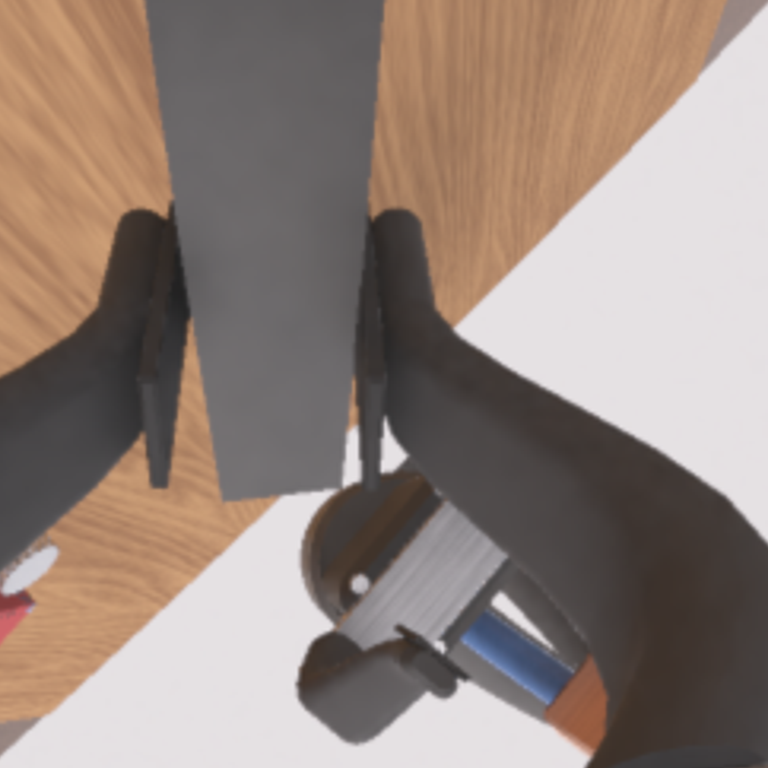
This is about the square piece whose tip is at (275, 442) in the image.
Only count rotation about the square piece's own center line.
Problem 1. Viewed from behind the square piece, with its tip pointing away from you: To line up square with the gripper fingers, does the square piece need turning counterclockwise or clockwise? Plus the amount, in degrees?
Clockwise, 7 degrees
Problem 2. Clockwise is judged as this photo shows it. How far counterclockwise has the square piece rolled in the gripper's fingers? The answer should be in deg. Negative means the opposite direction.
7
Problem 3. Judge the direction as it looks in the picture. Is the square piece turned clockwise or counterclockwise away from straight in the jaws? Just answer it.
Counterclockwise
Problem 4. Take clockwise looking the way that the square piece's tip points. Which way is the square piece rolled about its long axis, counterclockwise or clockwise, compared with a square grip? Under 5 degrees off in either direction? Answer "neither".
Counterclockwise
